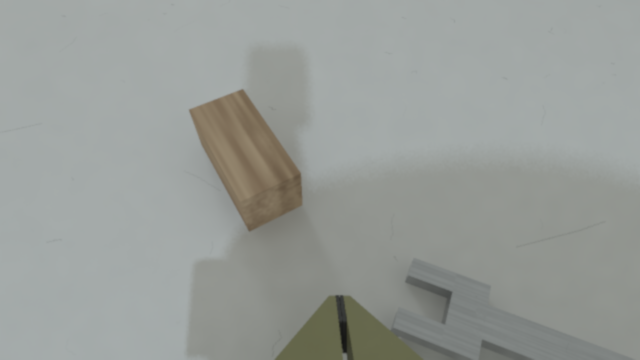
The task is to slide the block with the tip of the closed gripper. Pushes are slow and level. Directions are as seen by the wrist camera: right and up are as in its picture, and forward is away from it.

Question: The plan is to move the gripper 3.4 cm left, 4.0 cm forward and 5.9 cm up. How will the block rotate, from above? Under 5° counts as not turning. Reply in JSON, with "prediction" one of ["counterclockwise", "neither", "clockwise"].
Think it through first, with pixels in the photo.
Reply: The push goes from [339, 309] to [270, 170].
In the photo, it goes mostly up.
The center of mass is at [245, 157].
The push's line passes right of the center of mass.
Pushing up, right of the center of mass, turns it counterclockwise.
Answer: {"prediction": "counterclockwise"}

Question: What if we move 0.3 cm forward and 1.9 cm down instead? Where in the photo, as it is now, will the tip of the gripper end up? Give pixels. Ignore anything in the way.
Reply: [338, 350]

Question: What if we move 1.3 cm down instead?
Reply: [339, 341]
